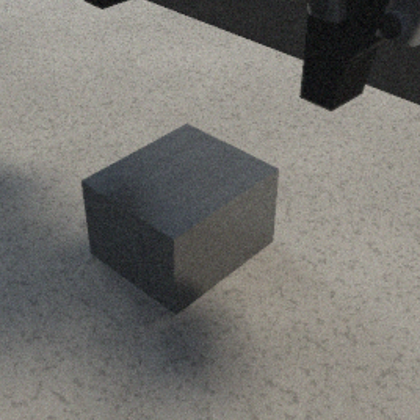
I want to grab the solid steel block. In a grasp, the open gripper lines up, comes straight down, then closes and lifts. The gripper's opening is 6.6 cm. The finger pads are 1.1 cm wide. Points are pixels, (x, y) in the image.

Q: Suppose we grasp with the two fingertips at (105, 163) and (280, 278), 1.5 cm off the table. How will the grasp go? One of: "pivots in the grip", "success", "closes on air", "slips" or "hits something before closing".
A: success
